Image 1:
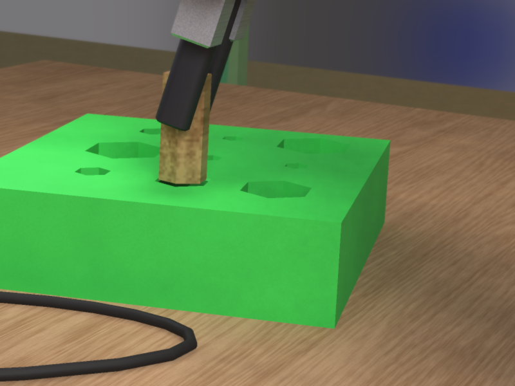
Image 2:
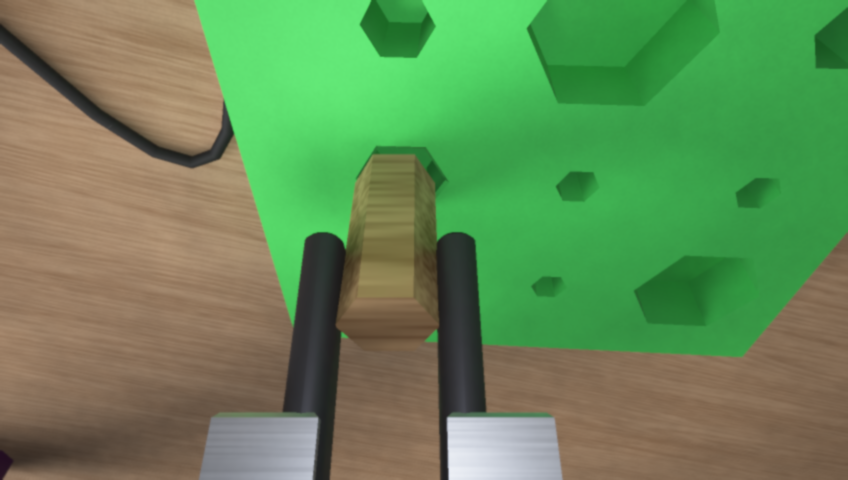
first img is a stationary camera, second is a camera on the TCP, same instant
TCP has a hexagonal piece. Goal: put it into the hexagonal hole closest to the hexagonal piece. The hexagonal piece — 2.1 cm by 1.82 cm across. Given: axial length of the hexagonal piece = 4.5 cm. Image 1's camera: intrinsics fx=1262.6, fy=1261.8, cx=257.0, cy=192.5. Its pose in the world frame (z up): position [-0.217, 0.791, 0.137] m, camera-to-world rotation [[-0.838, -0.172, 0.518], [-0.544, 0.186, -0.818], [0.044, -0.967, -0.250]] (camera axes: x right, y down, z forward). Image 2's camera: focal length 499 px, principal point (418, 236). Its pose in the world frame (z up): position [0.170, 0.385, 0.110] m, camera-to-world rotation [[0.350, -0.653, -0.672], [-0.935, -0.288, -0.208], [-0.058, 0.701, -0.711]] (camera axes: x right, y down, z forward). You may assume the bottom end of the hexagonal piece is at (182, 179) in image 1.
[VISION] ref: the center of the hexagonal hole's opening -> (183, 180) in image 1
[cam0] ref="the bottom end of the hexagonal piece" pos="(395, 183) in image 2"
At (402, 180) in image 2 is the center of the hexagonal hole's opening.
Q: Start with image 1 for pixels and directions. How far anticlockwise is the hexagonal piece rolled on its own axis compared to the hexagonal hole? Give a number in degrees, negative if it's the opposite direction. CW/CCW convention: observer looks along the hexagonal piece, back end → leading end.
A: 0
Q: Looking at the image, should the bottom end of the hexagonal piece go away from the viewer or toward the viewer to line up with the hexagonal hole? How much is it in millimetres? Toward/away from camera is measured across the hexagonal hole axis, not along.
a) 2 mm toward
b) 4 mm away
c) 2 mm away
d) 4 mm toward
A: c
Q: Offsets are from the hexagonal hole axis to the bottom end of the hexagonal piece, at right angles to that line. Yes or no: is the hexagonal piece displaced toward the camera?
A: Yes
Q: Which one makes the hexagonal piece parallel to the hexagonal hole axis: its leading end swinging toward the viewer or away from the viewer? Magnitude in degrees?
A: Away, 3 degrees
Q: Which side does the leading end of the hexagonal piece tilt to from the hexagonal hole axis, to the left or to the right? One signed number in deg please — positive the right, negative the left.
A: -1
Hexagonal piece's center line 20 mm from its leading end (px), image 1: (184, 133)
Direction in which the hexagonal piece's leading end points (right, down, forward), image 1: [-0.06, 0.98, 0.20]
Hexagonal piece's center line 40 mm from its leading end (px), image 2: (388, 304)
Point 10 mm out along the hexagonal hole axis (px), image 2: (398, 205)
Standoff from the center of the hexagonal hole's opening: 1 mm
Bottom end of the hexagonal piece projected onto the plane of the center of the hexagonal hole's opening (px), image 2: (395, 181)
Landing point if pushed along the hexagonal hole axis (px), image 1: (182, 181)
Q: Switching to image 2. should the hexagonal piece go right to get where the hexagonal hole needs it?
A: yes
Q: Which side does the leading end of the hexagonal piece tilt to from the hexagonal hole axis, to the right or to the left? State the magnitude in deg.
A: Left, 3 degrees
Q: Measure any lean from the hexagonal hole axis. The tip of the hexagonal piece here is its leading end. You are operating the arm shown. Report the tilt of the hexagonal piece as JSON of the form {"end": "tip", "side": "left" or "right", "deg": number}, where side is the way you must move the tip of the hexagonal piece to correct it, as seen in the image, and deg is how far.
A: {"end": "tip", "side": "right", "deg": 3}
